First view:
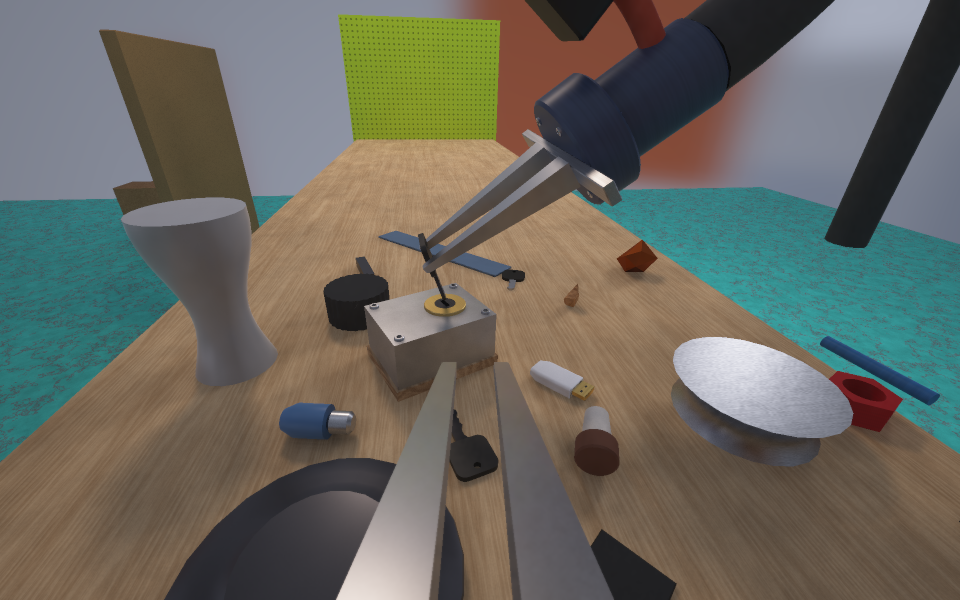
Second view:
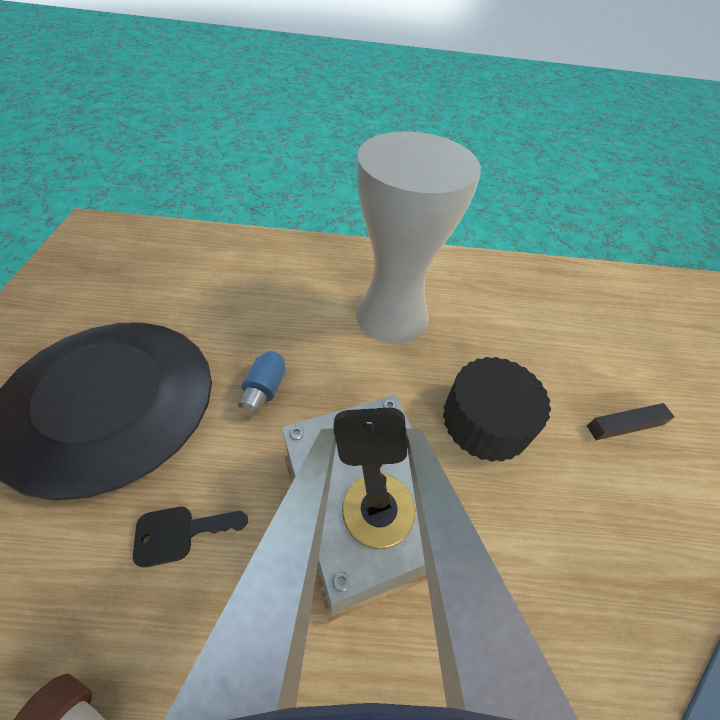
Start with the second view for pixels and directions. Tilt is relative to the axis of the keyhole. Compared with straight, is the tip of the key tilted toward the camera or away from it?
The tip is tilted 13.6° toward the camera.
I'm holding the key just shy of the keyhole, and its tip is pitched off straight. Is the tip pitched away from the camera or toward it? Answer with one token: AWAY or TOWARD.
TOWARD
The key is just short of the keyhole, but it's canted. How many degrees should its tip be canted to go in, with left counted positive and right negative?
+14.1°
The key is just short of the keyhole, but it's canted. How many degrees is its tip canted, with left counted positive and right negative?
-14.1°
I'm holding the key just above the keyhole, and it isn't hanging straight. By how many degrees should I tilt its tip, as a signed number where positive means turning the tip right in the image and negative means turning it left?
-14.1°
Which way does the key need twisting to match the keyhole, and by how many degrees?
Counterclockwise, 21.5°
